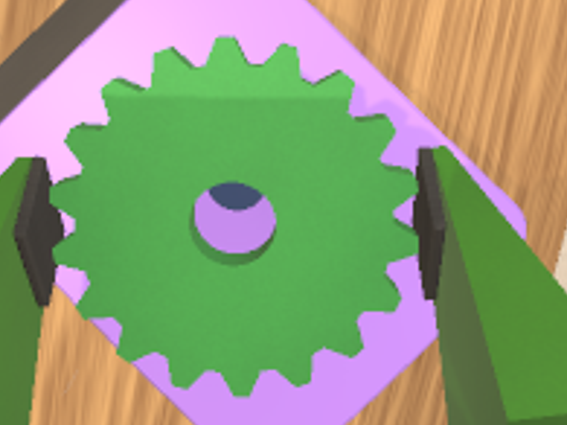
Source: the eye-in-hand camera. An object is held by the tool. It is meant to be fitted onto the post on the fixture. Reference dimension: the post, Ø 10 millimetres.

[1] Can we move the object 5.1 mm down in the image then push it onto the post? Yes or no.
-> No. That move goes the wrong way. Swing the object's tail end 8° up in the image, pivoting on its leading end. Move the object 5.1 mm up in the image. Then push it straight on.
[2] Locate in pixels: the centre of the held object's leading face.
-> (235, 214)
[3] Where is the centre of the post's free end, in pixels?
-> (236, 180)
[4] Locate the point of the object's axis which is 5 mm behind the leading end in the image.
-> (233, 220)
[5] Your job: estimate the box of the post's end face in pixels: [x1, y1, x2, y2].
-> [206, 149, 267, 210]
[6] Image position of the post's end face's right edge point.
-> (267, 180)
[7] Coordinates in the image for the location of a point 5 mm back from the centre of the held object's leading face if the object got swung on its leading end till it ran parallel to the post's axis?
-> (233, 216)
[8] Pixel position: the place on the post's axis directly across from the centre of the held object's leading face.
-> (234, 181)
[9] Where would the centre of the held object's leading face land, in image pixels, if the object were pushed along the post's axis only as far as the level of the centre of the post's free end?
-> (237, 211)
